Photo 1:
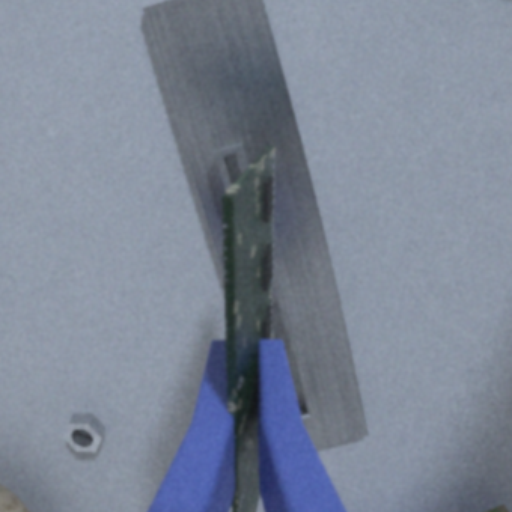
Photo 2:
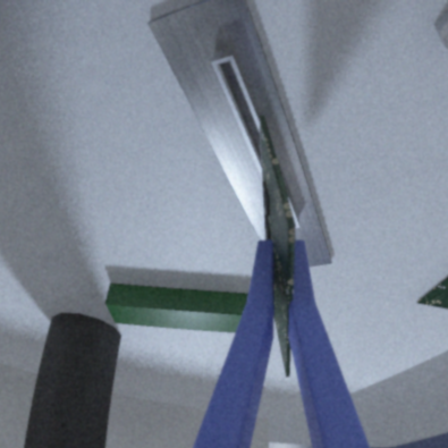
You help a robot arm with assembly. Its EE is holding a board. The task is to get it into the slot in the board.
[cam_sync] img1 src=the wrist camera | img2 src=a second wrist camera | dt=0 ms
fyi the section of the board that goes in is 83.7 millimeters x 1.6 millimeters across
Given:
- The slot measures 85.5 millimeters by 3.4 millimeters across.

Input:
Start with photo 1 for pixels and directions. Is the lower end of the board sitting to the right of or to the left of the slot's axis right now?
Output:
Left
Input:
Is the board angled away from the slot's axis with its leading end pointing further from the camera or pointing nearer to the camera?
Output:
Nearer
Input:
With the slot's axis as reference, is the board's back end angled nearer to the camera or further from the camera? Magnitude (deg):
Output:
Further, 2°
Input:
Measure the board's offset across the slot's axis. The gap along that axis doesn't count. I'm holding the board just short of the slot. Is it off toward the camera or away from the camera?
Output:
It's off toward the camera.
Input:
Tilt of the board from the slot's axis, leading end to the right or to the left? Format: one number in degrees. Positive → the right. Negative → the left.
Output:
10
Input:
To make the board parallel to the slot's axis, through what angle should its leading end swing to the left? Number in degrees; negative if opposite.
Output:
10
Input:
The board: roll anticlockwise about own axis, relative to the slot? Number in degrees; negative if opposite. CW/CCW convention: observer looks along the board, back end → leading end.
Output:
-16
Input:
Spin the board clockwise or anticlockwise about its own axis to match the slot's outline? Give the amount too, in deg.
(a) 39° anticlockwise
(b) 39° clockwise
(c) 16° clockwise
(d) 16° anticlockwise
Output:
d
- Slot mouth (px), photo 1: [270, 300]
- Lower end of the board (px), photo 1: [269, 322]
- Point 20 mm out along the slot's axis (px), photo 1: [273, 331]
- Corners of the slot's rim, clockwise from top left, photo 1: [223, 158], [236, 155], [308, 414], [298, 417]
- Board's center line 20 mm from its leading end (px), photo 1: [255, 367]
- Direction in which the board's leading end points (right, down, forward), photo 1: [0.18, -0.38, 0.91]
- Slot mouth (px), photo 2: [263, 158]
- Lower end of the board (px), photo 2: [266, 217]
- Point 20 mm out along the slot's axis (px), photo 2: [261, 194]
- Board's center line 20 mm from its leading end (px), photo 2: [275, 262]
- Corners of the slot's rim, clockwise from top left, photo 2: [219, 66], [229, 63], [294, 225], [287, 226]
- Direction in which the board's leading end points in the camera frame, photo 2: [-0.18, -0.79, 0.58]
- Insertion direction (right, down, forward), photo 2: [0.00, -0.84, 0.55]
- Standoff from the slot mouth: 26.0 mm
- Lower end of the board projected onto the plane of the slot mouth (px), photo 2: [267, 168]
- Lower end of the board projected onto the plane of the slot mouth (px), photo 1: [266, 282]
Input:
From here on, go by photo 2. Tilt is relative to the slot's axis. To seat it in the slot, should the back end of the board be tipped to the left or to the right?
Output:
left
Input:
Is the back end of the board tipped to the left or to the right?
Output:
right
